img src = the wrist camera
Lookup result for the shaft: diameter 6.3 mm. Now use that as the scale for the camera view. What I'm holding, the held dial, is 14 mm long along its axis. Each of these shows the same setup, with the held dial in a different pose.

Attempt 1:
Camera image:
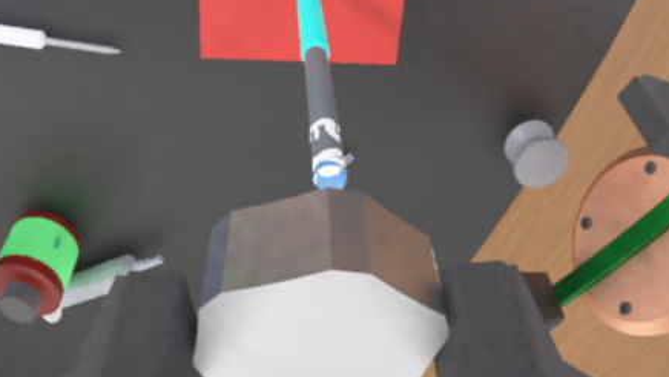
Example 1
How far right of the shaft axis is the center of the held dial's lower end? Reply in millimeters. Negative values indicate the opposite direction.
-3.6

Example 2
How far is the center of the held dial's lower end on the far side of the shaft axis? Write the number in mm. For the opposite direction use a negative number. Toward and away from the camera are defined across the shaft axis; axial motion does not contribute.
-6.5

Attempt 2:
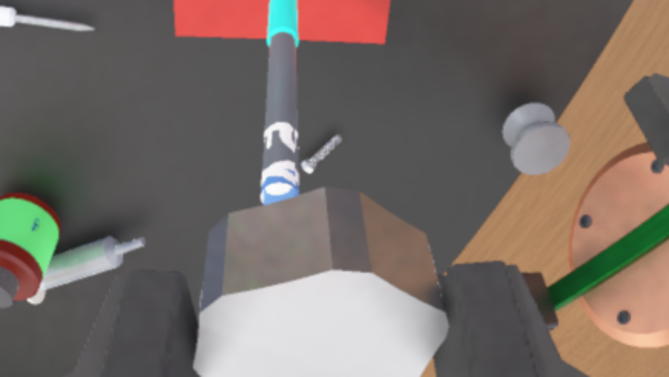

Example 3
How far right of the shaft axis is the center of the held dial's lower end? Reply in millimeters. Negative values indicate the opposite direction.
5.2

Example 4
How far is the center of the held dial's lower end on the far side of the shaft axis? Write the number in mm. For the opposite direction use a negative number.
-0.1

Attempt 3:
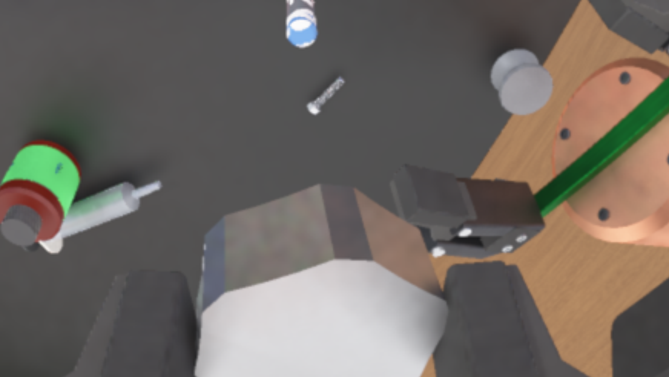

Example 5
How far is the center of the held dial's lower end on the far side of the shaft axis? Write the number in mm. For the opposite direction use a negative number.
11.0

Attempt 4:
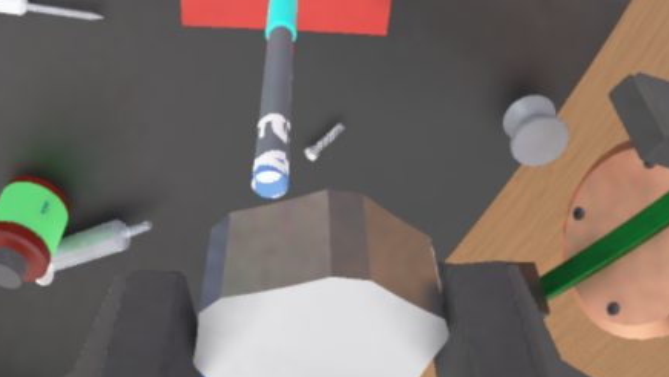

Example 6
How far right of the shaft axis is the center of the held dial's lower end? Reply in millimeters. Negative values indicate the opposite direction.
7.9

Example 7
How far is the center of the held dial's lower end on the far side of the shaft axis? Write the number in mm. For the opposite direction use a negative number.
-3.9
